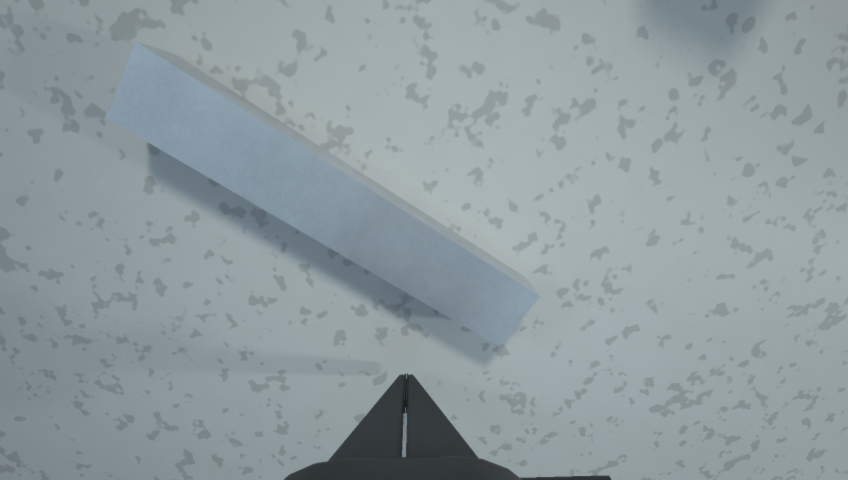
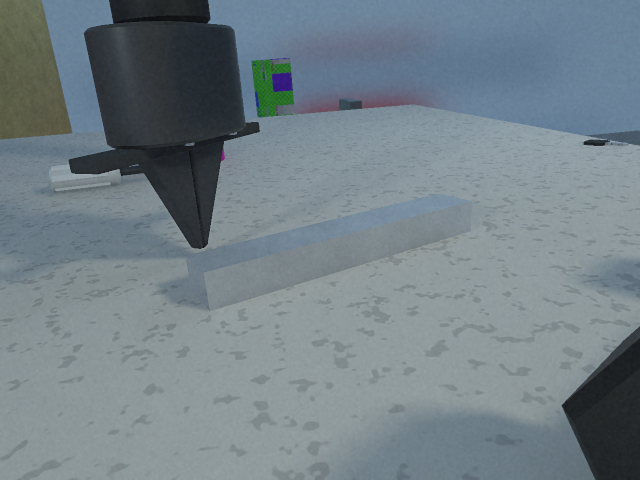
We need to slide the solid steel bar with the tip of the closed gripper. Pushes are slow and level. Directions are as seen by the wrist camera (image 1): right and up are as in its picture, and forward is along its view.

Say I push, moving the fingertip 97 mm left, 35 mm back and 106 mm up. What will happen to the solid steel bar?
It slides along with almost no turn.

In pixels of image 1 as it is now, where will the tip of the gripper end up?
(112, 104)

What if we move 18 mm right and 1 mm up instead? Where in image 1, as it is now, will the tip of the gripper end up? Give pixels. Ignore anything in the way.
(448, 376)

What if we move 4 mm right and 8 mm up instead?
(416, 361)
